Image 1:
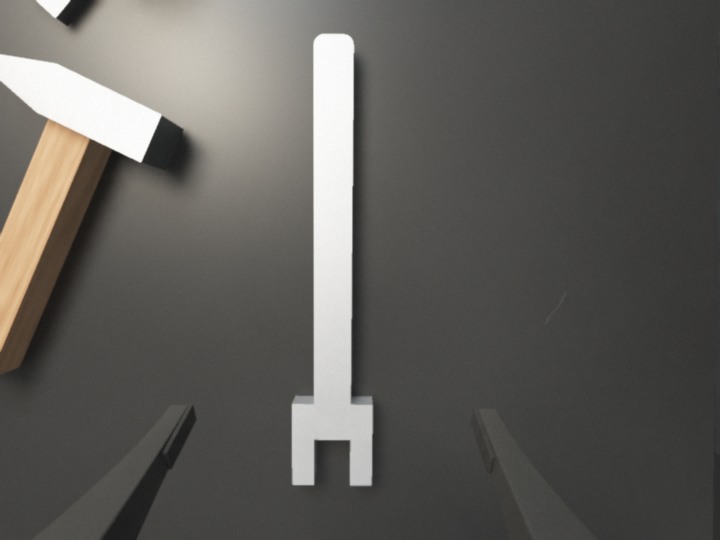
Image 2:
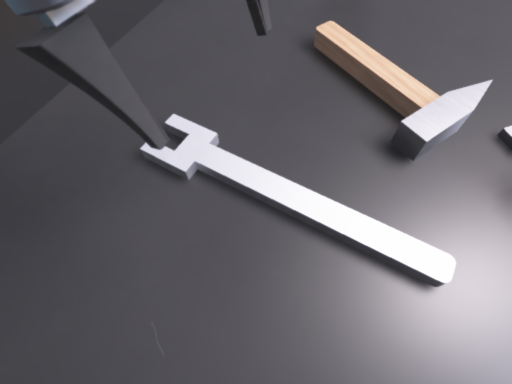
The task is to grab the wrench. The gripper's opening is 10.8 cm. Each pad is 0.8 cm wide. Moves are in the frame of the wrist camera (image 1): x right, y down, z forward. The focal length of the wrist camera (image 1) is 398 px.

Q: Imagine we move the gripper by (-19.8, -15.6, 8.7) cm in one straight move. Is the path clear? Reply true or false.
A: false

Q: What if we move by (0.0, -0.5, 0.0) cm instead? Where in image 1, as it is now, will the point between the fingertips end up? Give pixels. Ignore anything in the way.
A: (333, 400)

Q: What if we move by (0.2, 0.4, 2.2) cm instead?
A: (341, 403)
